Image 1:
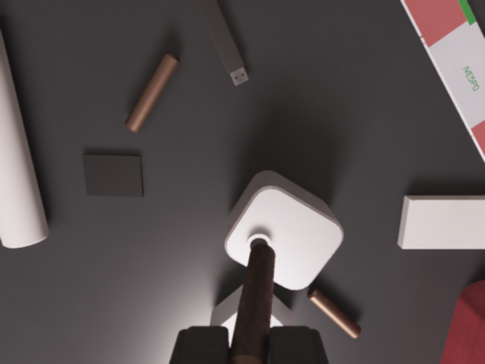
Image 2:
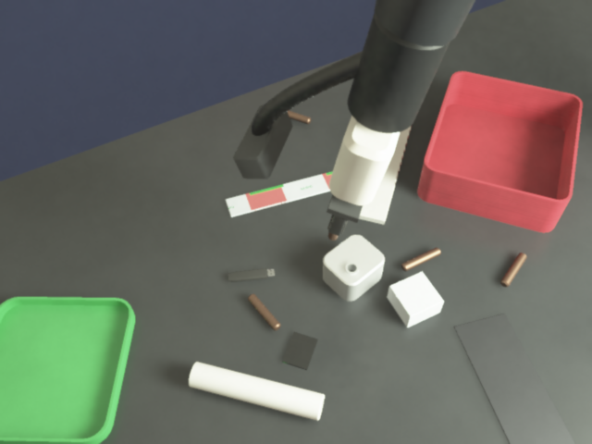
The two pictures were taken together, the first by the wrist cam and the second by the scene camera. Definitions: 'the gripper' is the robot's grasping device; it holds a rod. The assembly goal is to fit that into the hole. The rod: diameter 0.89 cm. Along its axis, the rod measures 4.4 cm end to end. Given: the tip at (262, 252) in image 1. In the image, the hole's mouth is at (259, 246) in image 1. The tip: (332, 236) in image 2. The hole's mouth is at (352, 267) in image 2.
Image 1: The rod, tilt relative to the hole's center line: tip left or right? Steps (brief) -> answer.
Tip at (262, 252)
30 mm back along its center line: (253, 321)
If it were straight, that would be at (268, 313)
The difference has a component of 15.7 px left
At about 4.0 px/mm, that's 15.7 / 4.0 = 3.9 mm
Its back end leans asin(3.9 / 30) = 7° that way, so its tip points right
Final answer: Right
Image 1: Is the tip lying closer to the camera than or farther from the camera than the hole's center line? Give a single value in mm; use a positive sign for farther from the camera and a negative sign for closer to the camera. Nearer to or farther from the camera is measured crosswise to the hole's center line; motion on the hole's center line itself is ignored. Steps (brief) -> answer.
Image 1: tip at (262, 252), hole at (259, 246)
Image 2: tip at (332, 236), hole at (352, 267)
Let g be the gap along the axis, d the offset away from image 1's camera, and s the offset to the right in image 1
s ≈ 1.4 mm
In image 1 it looks 2.3 mm out along the axis: 0.47 g + 0.88 d - 0.01 s = 2.3
In image 2 it looks 26.0 mm out along the axis: 0.54 g - 0.07 d + 0.84 s = 26.0
Solving: g = 43.3 mm, d = -20.5 mm
Final answer: -20.5
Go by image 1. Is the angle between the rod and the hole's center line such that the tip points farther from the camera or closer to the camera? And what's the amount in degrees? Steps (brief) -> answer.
If it were straight, the rod would be seen about 29° from end-on
It's seen about 35° from end-on
Its back end leans 35 - 29 = 6° farther from the camera, so its tip points closer to the camera
Final answer: Closer, 6 deg
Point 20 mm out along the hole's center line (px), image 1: (260, 268)
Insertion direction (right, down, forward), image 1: [0.00, -0.28, 0.96]
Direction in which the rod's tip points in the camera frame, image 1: [0.12, -0.37, 0.92]
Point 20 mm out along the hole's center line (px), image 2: (353, 256)
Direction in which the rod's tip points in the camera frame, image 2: [-0.04, 0.48, 0.88]
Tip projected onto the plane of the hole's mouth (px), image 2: (331, 262)
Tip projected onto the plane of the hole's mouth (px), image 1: (259, 207)
